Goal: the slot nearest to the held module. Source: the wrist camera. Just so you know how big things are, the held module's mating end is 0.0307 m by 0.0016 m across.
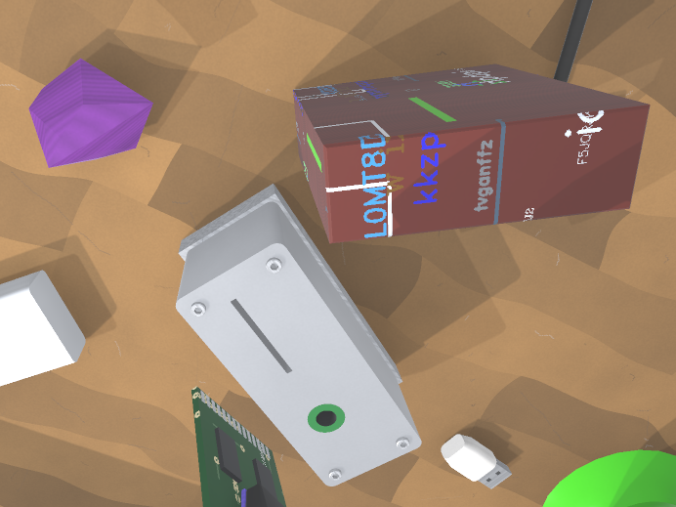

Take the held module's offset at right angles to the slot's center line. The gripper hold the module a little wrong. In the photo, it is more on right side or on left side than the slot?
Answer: Left side
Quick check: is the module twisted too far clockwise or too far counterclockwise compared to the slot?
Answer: counterclockwise
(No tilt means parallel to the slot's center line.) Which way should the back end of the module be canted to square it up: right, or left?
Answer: It should be canted left.
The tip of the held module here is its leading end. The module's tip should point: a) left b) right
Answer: b
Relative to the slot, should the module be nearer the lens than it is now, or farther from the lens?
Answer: Nearer
